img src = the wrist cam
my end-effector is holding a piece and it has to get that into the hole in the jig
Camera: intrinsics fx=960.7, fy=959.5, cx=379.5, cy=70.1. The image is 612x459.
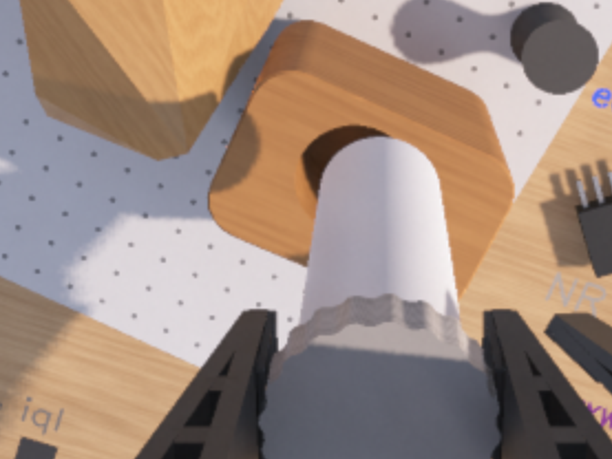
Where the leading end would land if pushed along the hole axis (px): (379, 150)
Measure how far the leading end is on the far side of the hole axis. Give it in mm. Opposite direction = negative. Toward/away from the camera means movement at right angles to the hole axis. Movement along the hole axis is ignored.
-9
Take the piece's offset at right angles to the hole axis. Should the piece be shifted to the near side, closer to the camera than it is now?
No
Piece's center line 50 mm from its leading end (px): (379, 304)
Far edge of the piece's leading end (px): (378, 241)
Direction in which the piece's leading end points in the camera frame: [0.00, -0.26, 0.96]
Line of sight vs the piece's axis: 23°
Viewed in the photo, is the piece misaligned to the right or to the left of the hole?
Right
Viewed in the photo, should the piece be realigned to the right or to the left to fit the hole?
Left
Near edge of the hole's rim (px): (356, 125)
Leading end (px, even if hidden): (379, 192)
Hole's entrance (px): (354, 182)
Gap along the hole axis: 27 mm
